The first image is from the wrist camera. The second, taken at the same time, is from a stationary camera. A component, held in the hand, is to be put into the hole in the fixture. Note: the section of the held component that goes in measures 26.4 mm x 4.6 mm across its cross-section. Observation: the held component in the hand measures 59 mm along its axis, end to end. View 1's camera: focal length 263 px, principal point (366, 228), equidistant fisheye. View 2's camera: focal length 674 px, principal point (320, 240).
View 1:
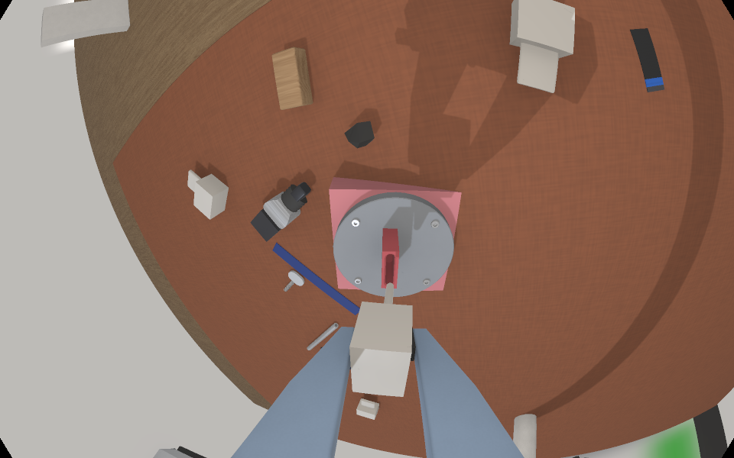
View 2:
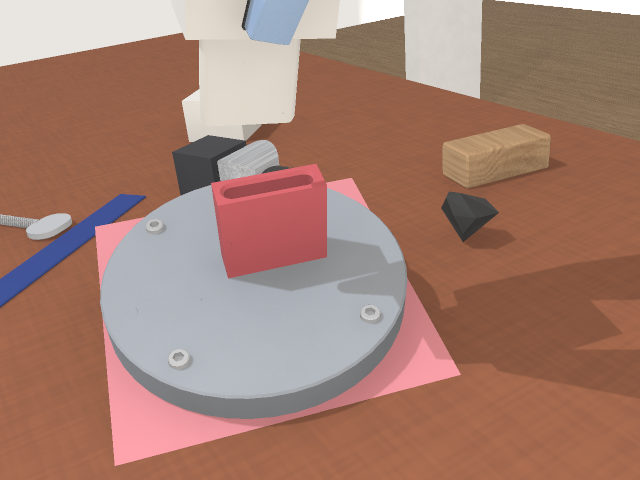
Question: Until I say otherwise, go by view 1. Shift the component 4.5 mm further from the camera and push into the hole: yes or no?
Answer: No. That move goes the wrong way. Swing the component's tail end 4.6 degrees to the right and 8.0 degrees further from the camera, pivoting on its leading end. Shift the component 4.5 mm nearer to the camera. Then slide it straight in.

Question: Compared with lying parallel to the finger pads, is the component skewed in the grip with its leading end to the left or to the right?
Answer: Right
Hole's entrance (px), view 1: (389, 271)
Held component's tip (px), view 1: (389, 299)
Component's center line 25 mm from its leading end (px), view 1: (385, 325)
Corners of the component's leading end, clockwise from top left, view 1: (386, 283), (393, 283), (391, 313), (385, 313)
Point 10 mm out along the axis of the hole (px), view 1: (390, 280)
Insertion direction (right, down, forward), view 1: [0.06, -0.50, 0.86]
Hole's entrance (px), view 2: (268, 183)
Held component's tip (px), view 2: (247, 121)
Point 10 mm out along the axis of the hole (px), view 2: (266, 156)
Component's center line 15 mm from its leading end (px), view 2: (249, 68)
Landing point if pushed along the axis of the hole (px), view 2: (253, 186)
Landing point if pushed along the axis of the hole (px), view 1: (389, 276)

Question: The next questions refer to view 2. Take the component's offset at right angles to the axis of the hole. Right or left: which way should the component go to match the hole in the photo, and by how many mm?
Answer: Right, 4.5 mm

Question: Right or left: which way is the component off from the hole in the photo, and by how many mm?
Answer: Left, 4.5 mm

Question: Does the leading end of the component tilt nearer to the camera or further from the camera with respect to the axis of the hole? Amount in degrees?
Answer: 6.4 degrees nearer

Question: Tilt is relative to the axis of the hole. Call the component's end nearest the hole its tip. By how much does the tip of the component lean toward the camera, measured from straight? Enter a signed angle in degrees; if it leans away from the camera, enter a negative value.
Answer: 6.4°
